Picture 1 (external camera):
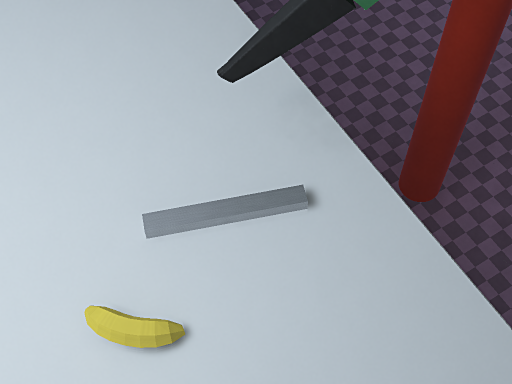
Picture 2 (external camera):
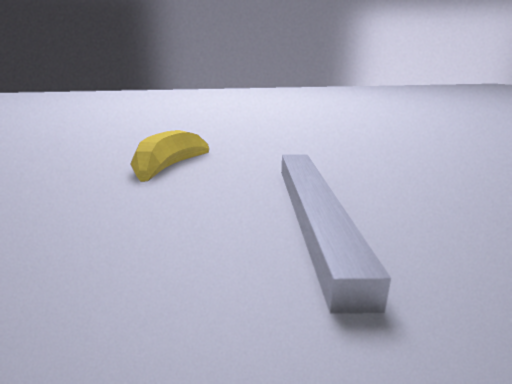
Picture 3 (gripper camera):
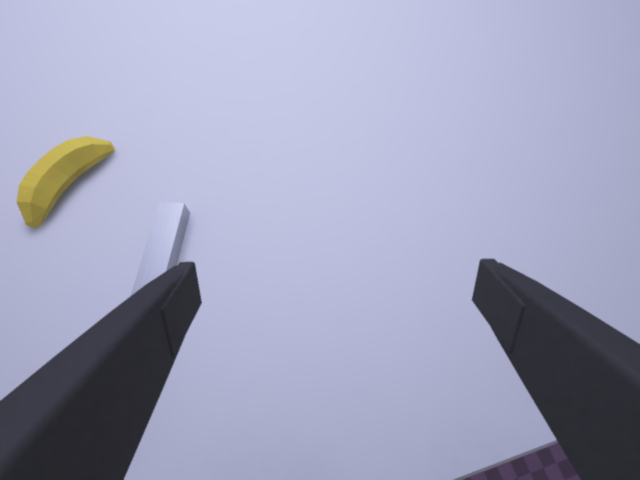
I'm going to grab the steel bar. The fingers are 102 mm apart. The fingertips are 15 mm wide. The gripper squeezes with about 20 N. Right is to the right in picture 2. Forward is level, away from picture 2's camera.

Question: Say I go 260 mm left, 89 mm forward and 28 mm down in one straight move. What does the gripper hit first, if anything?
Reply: Nothing
